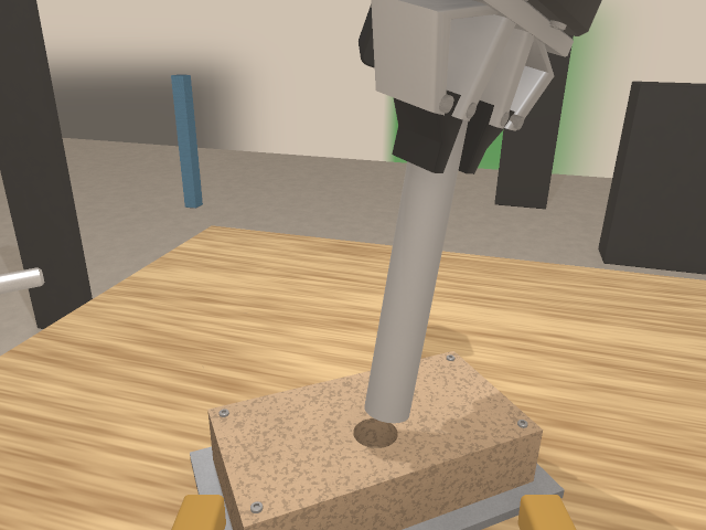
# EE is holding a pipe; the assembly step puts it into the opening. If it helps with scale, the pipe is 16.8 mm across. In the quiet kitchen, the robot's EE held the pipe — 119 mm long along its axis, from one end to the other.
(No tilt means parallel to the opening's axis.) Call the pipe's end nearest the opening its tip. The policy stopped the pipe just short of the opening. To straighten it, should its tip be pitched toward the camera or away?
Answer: Its tip should be pitched away from the camera.

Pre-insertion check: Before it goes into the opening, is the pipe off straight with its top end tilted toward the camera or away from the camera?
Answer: Its top end is tilted 8.5° away from the camera.

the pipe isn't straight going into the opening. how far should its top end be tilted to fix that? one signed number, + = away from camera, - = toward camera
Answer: -8.5°

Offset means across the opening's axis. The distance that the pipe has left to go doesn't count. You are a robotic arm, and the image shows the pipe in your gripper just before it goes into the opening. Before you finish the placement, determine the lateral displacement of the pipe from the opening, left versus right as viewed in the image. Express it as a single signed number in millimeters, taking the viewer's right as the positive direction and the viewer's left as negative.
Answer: +3.9 mm

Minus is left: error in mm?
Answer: 3.9 mm

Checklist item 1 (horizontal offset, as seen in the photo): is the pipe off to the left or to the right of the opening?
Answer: Right

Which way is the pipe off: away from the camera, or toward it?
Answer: toward

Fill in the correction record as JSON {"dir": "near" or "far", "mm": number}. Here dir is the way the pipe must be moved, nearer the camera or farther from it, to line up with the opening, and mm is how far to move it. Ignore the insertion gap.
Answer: {"dir": "far", "mm": 3.6}

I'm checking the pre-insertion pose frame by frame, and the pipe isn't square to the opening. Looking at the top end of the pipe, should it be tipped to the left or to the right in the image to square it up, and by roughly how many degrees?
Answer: To the left, about 7.2°

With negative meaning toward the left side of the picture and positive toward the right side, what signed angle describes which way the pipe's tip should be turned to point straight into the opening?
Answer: +7.2°

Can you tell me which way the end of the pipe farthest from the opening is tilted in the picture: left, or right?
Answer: Right
